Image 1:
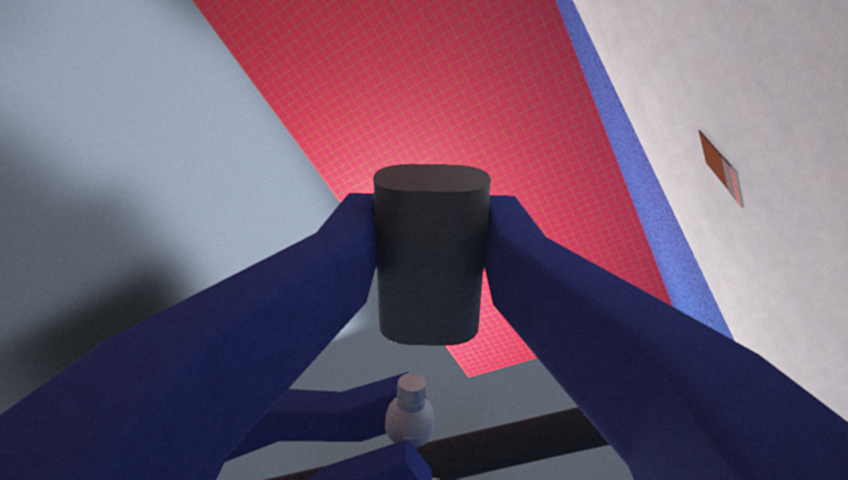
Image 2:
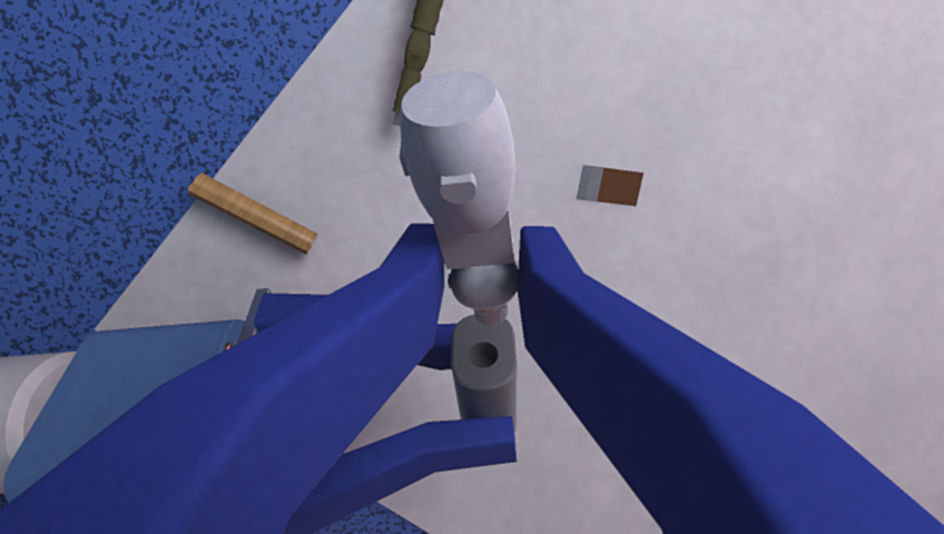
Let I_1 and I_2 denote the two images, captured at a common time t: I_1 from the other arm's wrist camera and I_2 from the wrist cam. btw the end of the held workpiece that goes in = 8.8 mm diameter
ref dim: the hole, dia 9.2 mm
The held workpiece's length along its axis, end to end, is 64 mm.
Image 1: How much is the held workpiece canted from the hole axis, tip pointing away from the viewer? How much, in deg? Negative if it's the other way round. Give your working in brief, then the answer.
Tip at (412, 381)
20 mm back along its center line: (409, 432)
If it were straight, that would be at (412, 428)
The difference has a component of 4.0 px toward the viewer
At about 2.54 px/mm, that's 4.0 / 2.54 = 1.6 mm
Its back end leans asin(1.6 / 20) = 5° that way, so its tip points away from the viewer
=> 5
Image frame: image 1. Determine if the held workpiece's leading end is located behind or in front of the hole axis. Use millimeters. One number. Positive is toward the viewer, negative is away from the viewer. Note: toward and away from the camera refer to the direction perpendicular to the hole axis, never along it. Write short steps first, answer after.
Image 1: tip at (412, 381), hole at (420, 324)
Image 2: tip at (491, 312), hole at (483, 354)
Let g be the gap along the axis, d the offset away from image 1's camera, and s the offset to the right in image 1
s ≈ -2.3 mm
In image 1 it looks 17.3 mm out along the axis: 0.8 g - 0.6 d - 0.01 s = 17.3
In image 2 it looks 3.1 mm across the axis (right is positive): 1.0 d + 0.08 s = 3.1
Solving: g = 24.1 mm, d = 3.3 mm
=> -3.3
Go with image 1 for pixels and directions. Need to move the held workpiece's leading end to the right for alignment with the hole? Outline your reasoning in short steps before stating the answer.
Tip at (412, 381), hole at (420, 324)
Gap along the axis ≈ 24.1 mm
Pushed straight in, it lands at (412, 317)
Its miss has a component of 8.2 px to the left
Scale that way ≈ 3.59 px/mm
Offset = 8.2 / 3.59 = 2.3 mm
=> Yes
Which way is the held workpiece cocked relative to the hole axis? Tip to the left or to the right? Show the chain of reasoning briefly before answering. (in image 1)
Tip at (412, 381)
20 mm back along its center line: (409, 432)
If it were straight, that would be at (412, 428)
The difference has a component of 3.2 px to the left
At about 3.1 px/mm, that's 3.2 / 3.1 = 1.0 mm
Its back end leans asin(1.0 / 20) = 3° that way, so its tip points to the right
=> Right
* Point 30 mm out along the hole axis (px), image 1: (419, 404)
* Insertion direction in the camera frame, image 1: [0.01, -0.90, -0.45]
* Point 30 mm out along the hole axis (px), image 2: (477, 291)
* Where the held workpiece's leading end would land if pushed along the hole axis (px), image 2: (494, 361)
